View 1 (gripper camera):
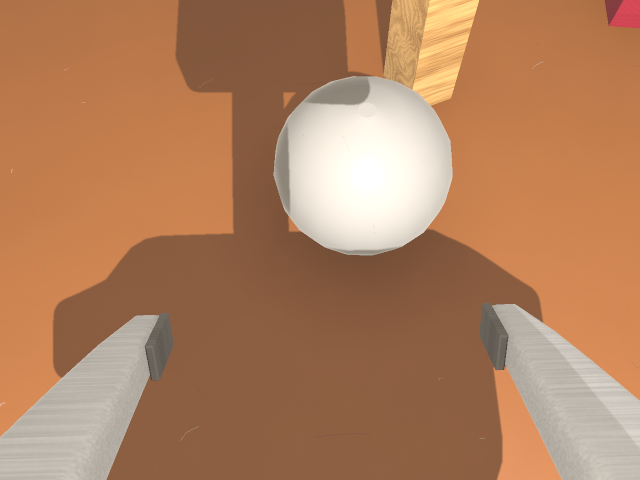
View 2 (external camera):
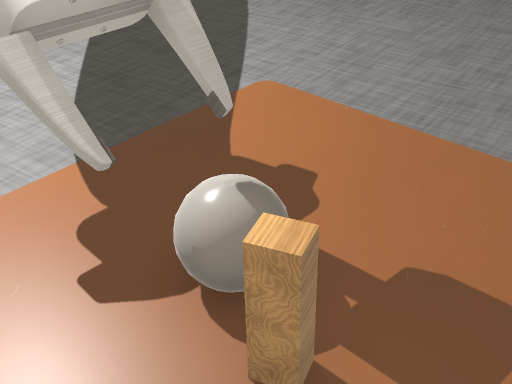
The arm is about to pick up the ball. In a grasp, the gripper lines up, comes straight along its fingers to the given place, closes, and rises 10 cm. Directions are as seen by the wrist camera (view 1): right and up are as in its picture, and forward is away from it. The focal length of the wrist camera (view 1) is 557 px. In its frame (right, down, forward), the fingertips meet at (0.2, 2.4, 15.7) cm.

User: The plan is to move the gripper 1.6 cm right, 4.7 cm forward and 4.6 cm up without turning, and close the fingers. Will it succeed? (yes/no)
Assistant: yes

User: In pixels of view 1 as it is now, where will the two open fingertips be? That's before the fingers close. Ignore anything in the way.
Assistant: (248, 182) and (486, 175)

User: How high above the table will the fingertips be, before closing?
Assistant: 4.2 cm
